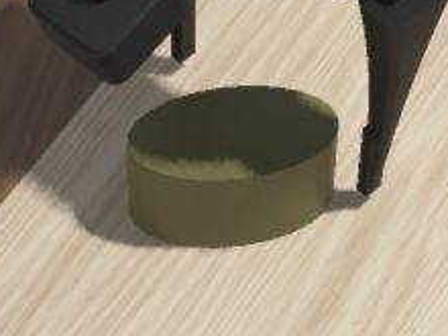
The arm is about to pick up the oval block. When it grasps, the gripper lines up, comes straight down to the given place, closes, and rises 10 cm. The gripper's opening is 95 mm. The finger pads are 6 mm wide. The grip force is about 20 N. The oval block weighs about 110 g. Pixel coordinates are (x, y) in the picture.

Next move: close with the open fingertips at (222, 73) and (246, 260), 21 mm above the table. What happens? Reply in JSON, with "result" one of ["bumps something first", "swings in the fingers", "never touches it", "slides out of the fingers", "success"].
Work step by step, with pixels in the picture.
Way in: clear.
The fingers overlap it by 20 mm from their tips.
Width at the pads: 45 mm
Once gripped, the pads press on it head-on.
Weight: about 110 g
Center of mass: (232, 167), 1 mm horizontally from the middle of where it's gripped
The pads can hold that.
Answer: {"result": "success"}
